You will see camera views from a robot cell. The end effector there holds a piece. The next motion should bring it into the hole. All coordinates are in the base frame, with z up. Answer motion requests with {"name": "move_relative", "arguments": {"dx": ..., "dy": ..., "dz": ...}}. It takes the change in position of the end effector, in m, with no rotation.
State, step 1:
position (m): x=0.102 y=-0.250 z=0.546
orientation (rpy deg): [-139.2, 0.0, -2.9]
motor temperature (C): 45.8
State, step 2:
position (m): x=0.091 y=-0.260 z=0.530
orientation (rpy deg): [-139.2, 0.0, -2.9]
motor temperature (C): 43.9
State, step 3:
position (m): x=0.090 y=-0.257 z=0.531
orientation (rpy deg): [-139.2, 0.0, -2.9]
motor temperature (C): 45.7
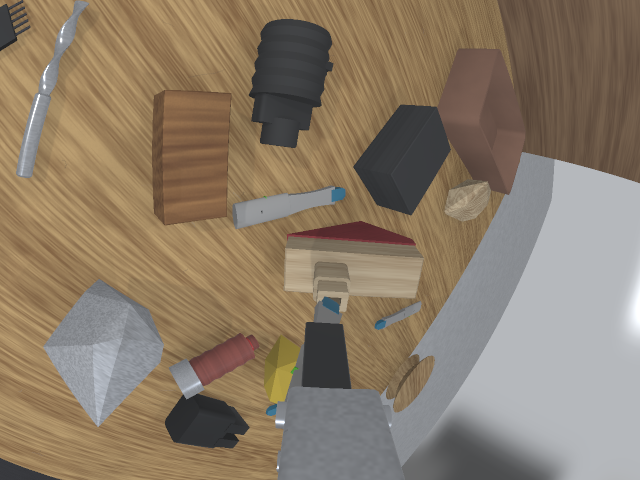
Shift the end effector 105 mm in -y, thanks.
{"name": "move_relative", "arguments": {"dx": 0.000, "dy": -0.105, "dz": 0.000}}

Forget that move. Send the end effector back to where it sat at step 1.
{"name": "move_relative", "arguments": {"dx": 0.012, "dy": 0.007, "dz": 0.015}}

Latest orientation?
[-139.2, 0.0, -2.9]
